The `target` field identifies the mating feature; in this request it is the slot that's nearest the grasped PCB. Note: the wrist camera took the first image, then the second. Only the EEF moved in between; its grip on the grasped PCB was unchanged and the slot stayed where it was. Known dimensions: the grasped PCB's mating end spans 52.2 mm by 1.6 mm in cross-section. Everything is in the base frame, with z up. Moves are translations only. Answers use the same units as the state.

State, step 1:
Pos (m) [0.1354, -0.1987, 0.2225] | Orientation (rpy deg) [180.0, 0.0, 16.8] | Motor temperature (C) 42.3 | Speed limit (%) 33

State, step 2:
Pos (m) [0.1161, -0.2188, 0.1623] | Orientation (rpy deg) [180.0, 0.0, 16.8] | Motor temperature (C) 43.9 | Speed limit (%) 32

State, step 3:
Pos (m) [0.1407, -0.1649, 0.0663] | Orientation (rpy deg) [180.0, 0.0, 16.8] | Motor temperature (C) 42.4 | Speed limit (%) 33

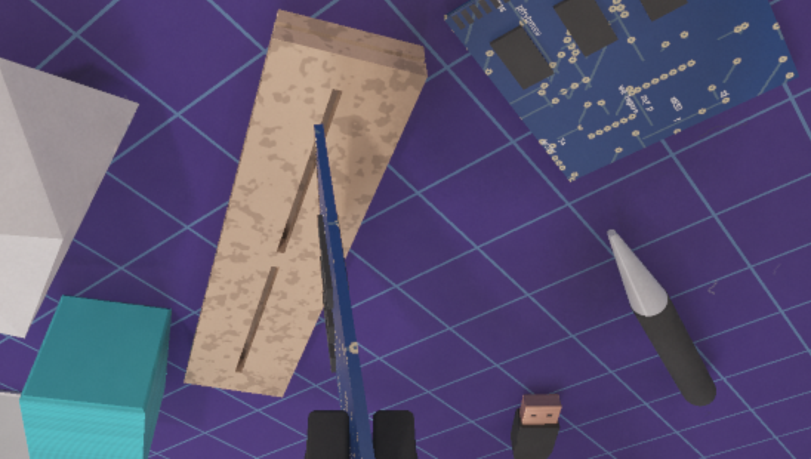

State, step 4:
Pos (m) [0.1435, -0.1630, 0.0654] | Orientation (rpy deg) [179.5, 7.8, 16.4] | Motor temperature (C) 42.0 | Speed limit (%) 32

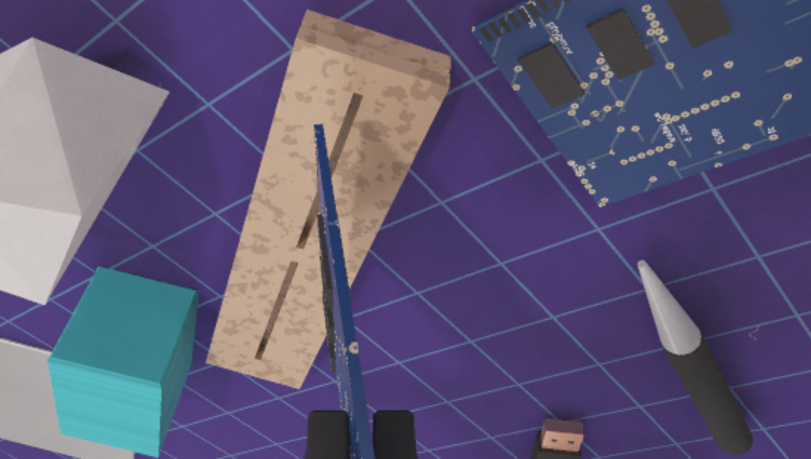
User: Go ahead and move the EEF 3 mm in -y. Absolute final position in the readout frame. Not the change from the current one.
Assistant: [0.1435, -0.1660, 0.0654]
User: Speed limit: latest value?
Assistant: 32%
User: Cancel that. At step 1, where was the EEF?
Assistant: [0.1354, -0.1987, 0.2225]
